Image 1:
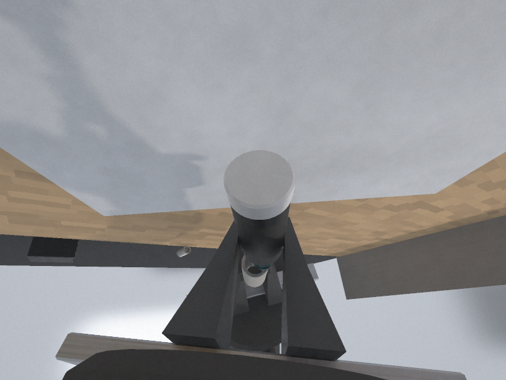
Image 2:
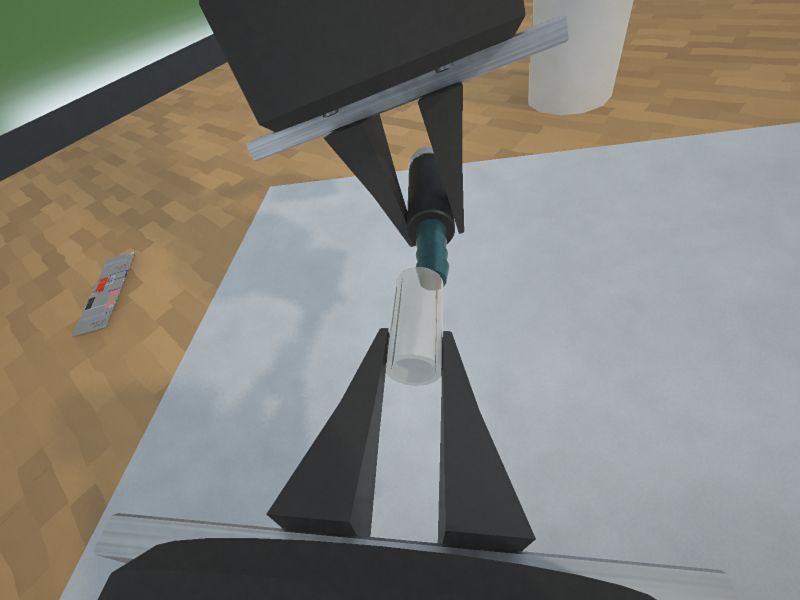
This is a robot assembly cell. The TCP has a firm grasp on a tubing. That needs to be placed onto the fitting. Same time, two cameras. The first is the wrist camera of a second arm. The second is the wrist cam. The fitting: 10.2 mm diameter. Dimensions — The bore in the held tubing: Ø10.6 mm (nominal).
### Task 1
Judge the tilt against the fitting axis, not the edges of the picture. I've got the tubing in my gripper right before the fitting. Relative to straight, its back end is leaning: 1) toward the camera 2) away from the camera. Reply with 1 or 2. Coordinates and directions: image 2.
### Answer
2

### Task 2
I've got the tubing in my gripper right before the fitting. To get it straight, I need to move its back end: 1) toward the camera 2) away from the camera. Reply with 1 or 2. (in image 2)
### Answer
1

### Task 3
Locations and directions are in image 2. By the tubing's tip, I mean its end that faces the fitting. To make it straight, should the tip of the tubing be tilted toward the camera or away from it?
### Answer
The tip should be tilted 2° away from the camera.

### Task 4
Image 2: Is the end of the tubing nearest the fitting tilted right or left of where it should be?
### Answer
right

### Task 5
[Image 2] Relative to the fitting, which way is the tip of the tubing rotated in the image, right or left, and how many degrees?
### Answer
Right, 3 degrees

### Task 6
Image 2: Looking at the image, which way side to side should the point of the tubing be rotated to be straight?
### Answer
Left

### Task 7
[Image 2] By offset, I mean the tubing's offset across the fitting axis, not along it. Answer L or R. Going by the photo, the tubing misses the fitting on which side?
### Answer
L
